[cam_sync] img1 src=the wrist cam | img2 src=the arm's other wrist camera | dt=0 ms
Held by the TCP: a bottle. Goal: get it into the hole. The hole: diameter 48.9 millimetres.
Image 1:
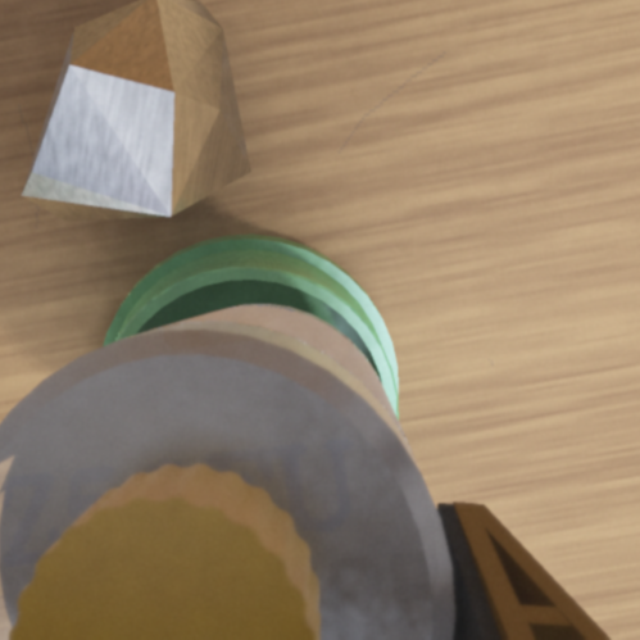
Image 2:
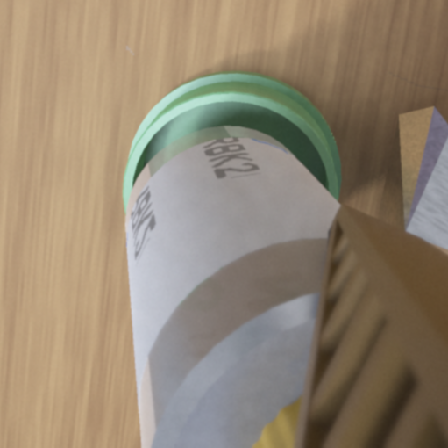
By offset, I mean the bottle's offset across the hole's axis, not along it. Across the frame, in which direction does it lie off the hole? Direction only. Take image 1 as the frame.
right

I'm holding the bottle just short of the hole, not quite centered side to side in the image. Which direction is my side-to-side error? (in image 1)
Rightward.

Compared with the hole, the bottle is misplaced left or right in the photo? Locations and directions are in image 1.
Right

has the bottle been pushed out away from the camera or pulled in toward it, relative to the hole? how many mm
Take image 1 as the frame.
pushed out away from the camera, 1 mm

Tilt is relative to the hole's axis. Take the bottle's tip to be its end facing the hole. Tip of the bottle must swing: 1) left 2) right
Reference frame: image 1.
1

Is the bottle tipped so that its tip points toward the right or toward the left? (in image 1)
Its tip points toward the right.

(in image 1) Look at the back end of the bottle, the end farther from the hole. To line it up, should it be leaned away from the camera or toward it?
Away

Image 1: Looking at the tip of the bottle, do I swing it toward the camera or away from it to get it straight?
Toward
